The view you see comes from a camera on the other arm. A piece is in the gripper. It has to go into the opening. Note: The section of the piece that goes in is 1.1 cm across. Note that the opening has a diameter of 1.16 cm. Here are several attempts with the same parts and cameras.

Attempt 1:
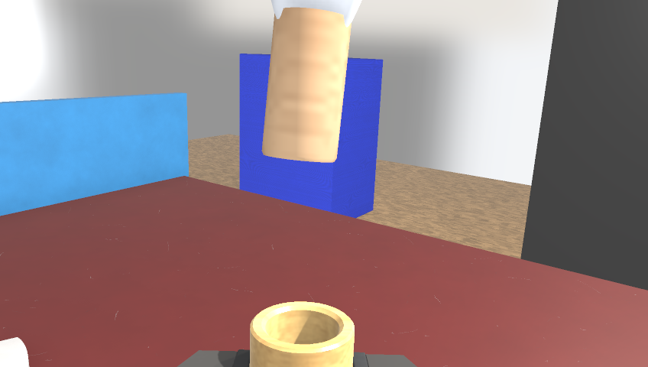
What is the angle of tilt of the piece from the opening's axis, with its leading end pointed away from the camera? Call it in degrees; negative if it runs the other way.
-5
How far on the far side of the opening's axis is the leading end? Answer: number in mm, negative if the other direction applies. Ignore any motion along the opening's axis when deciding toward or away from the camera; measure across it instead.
+0.8
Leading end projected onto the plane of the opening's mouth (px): (294, 320)

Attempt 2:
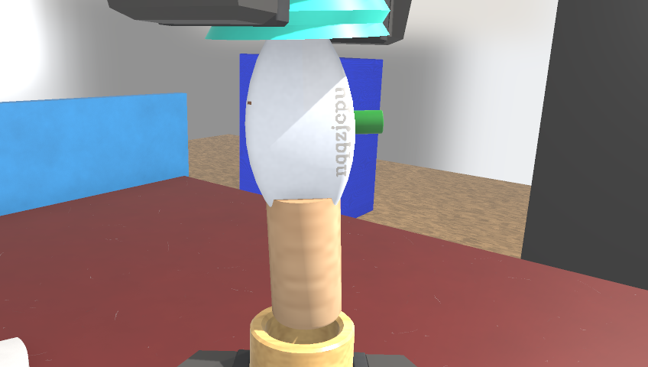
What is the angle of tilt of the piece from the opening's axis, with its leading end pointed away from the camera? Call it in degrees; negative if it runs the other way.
+5
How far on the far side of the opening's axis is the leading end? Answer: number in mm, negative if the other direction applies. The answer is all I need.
+1.9
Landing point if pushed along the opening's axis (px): (306, 317)

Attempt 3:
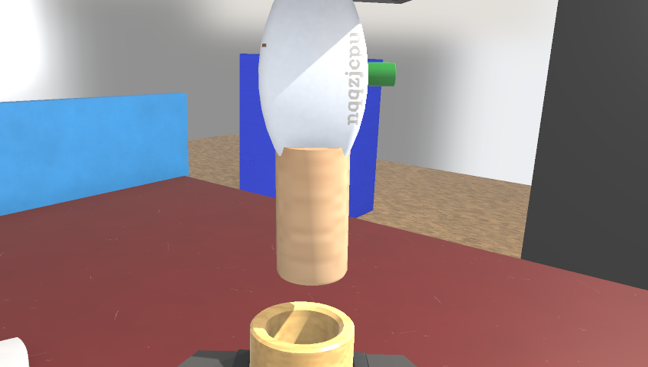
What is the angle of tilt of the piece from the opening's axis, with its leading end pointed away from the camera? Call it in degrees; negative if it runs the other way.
+2
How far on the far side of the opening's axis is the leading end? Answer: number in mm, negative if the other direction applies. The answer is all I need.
+1.8
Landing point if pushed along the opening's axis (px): (310, 317)

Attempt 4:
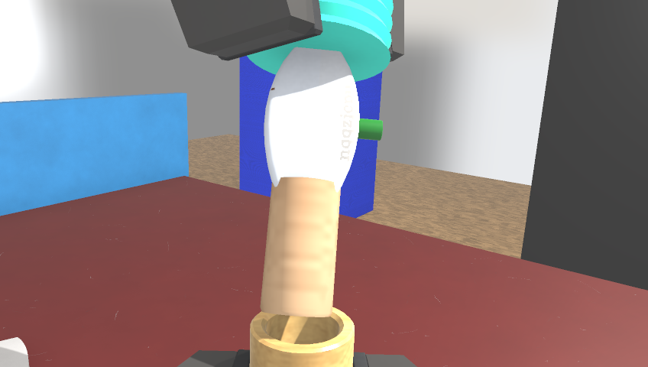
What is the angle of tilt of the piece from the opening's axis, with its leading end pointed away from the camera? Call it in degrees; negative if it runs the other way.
-23
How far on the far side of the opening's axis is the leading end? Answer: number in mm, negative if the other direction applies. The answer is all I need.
-1.2
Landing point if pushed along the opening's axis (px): (295, 326)

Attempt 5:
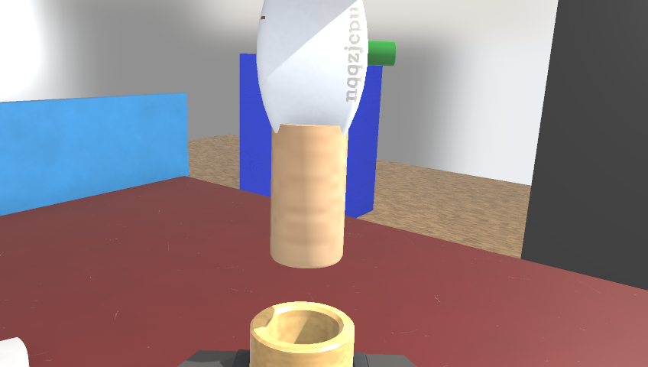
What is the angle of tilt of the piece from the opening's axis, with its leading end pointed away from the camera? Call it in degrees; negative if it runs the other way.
0
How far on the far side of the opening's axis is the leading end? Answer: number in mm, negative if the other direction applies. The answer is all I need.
+0.2
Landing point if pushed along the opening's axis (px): (304, 322)

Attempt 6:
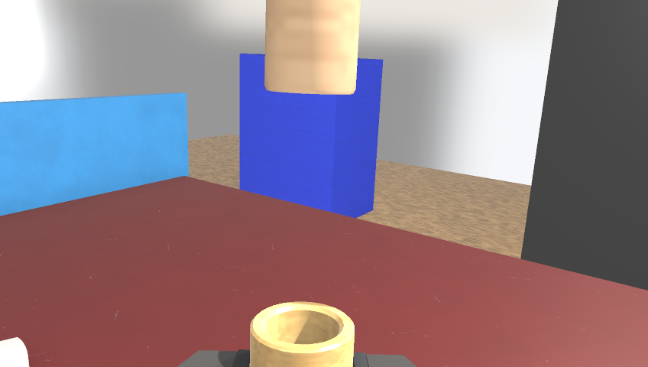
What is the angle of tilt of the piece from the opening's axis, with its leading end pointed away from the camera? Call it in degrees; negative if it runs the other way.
0
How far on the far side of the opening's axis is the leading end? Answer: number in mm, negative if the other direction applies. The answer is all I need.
-10.7
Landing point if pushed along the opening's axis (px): (301, 360)

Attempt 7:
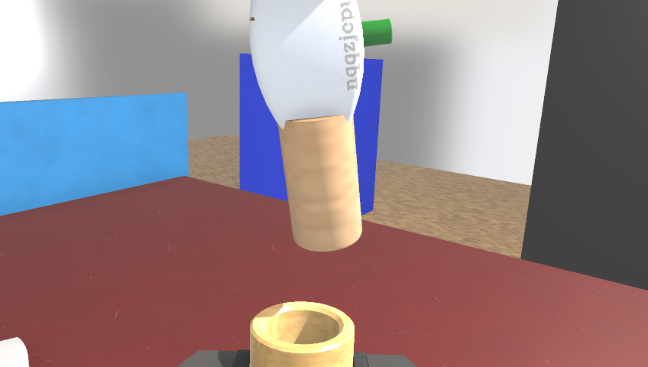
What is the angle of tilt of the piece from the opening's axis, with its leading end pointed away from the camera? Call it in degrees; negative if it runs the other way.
+10
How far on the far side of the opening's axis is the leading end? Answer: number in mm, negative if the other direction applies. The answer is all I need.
+4.3
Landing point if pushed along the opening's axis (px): (324, 311)

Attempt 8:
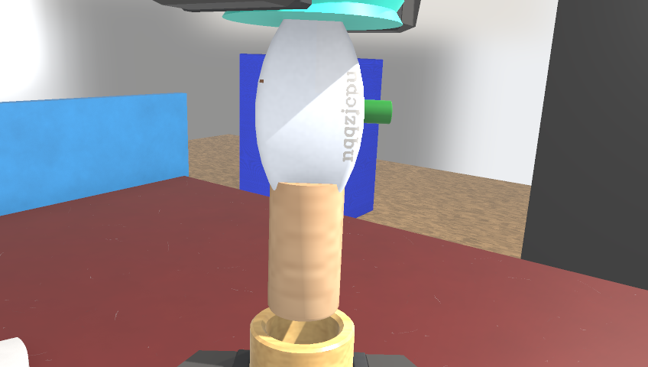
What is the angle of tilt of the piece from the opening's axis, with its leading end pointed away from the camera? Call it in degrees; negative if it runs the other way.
0
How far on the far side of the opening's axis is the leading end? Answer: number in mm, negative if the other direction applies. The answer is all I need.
0.0
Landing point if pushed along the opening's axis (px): (302, 323)
